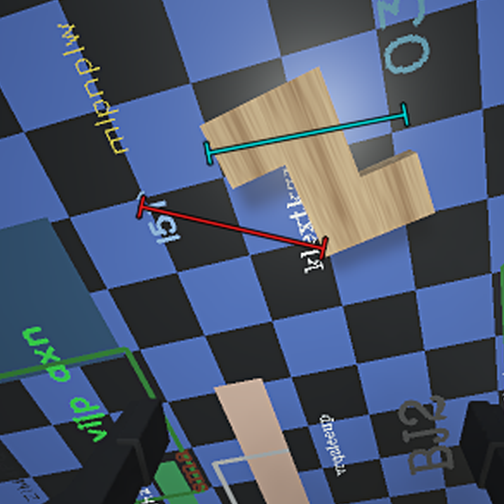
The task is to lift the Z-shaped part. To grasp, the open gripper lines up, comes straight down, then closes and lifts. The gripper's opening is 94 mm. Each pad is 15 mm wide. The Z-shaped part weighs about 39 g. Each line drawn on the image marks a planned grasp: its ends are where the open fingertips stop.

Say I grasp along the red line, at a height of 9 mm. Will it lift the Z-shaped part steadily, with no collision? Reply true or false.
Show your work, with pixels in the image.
Open fingertips: (141, 206) and (323, 248)
Way in: a finger hits the Z-shaped part at (338, 238).
Answer: false
